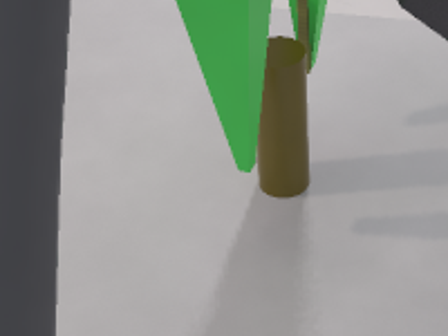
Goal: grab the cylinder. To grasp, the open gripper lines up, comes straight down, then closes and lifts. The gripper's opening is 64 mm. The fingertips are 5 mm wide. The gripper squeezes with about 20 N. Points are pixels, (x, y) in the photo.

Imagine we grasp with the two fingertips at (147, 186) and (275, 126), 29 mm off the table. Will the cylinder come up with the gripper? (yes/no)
no
